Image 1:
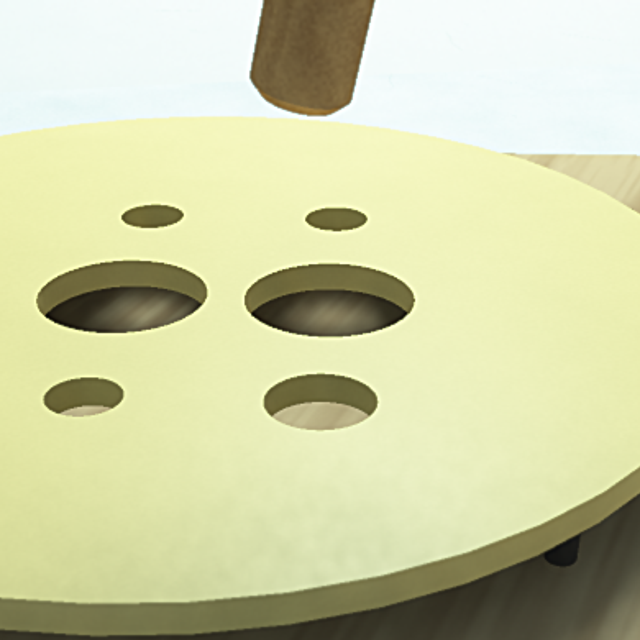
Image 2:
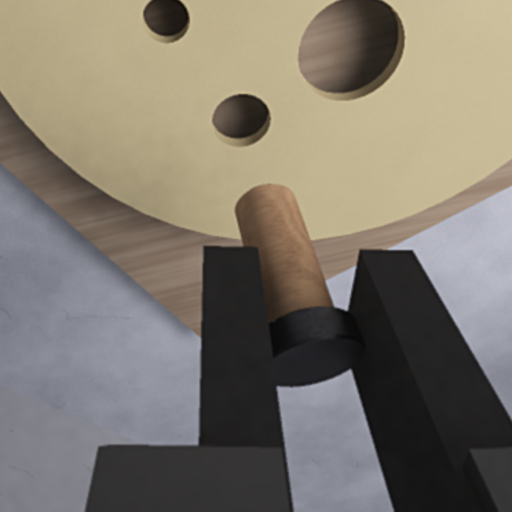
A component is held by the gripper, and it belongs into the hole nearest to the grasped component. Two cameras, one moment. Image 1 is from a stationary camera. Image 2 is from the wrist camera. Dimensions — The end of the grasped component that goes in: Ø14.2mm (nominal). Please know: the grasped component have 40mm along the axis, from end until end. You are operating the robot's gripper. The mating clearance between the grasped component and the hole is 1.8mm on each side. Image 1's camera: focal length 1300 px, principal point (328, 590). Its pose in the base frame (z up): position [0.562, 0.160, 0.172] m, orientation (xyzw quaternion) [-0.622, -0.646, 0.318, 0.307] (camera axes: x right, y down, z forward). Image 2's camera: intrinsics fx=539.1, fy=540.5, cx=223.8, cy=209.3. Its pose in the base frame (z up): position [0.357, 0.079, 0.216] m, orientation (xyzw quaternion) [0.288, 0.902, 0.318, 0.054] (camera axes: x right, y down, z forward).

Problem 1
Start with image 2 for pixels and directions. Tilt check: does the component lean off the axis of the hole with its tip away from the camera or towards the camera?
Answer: towards

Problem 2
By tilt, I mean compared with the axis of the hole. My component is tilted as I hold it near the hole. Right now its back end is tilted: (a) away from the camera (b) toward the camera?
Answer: a

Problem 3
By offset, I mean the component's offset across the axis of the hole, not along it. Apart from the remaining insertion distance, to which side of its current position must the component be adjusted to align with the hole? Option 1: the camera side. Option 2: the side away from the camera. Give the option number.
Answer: 2

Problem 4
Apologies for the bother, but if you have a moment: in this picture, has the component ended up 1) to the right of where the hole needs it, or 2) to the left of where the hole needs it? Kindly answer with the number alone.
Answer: 1

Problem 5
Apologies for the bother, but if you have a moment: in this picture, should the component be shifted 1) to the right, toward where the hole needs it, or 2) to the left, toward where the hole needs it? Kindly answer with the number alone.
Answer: 2

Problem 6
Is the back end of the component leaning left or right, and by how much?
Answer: Right, 3°

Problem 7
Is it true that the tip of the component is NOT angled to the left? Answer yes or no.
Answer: no

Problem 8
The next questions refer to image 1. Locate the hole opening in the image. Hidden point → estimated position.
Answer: (320, 401)

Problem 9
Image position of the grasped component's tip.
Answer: (298, 100)

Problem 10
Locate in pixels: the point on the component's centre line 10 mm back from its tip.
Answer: (314, 24)

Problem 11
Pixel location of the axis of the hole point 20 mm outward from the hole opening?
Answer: (320, 279)

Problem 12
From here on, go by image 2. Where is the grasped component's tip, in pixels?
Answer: (263, 200)

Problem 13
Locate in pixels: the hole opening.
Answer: (241, 121)

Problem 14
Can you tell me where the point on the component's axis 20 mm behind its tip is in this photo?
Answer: (285, 271)

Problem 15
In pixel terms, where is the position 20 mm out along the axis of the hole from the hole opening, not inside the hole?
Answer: (249, 156)

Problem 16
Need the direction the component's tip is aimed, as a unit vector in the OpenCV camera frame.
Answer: [-0.18, -0.75, 0.64]

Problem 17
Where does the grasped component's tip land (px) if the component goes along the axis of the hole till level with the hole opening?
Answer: (241, 110)

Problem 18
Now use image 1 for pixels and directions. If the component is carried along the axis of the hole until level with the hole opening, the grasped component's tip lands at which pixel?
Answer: (302, 394)
